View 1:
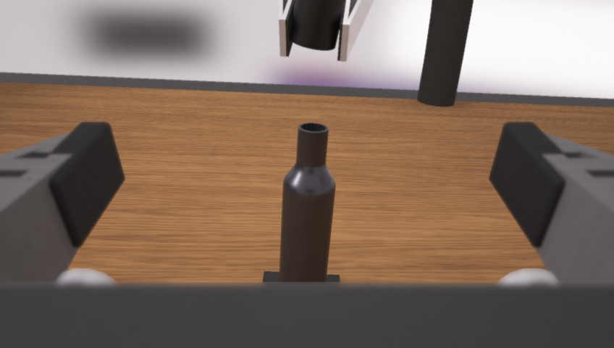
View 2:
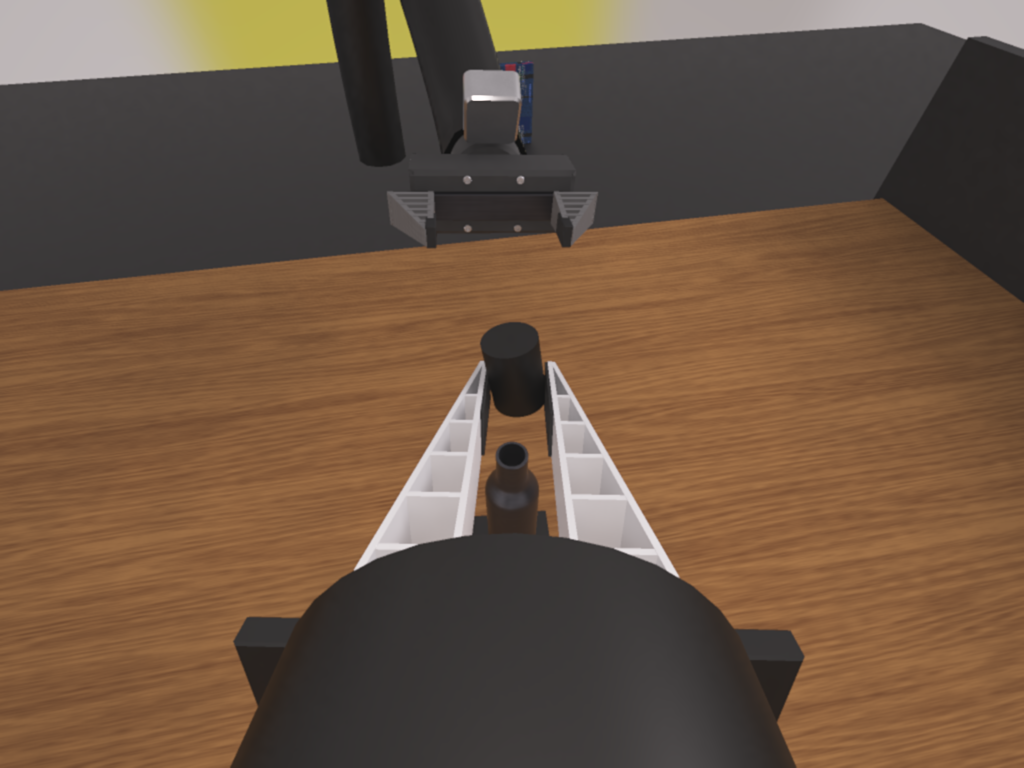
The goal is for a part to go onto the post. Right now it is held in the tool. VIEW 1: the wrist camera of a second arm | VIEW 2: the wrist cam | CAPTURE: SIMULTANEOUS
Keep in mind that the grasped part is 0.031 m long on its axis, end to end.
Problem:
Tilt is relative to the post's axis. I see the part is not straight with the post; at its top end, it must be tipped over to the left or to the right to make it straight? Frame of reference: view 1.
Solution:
It must be tipped to the left.

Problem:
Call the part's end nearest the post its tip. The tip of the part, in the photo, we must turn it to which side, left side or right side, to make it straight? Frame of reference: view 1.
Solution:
right

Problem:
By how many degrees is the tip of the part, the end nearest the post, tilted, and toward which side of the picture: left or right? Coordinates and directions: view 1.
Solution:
7.5° to the left

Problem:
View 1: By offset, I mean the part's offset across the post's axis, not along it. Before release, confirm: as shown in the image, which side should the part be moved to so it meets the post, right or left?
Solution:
Right

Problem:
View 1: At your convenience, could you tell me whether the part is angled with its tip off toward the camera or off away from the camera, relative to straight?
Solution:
Away
